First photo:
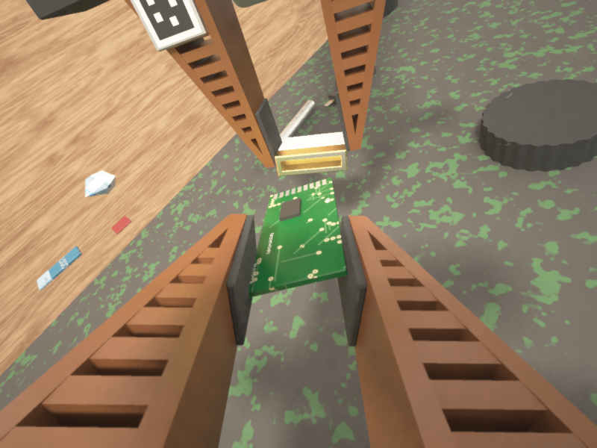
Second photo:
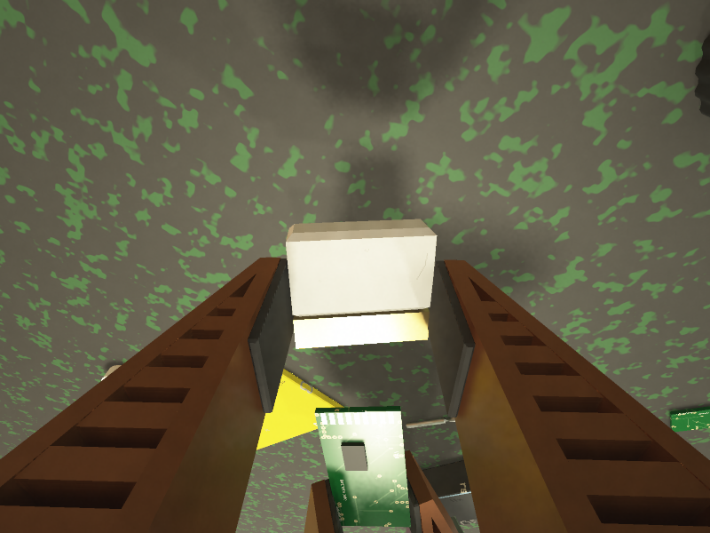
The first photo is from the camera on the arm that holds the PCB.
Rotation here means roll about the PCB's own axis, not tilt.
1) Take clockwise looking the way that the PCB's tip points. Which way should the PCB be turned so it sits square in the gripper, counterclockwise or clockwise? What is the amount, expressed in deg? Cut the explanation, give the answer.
20° clockwise
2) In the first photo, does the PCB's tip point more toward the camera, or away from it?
away
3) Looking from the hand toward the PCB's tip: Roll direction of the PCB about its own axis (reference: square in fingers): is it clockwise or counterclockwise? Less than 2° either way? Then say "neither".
counterclockwise
